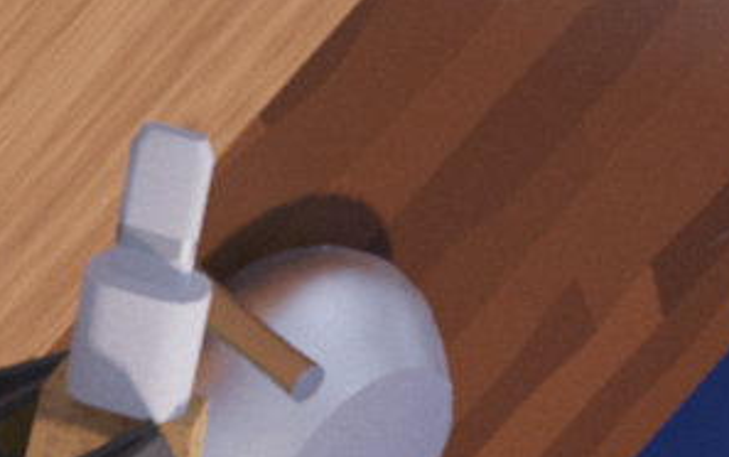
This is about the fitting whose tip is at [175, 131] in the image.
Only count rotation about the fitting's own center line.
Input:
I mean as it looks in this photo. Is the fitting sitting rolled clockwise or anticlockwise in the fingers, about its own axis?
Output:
clockwise

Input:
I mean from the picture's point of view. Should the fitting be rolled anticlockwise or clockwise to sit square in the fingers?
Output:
anticlockwise
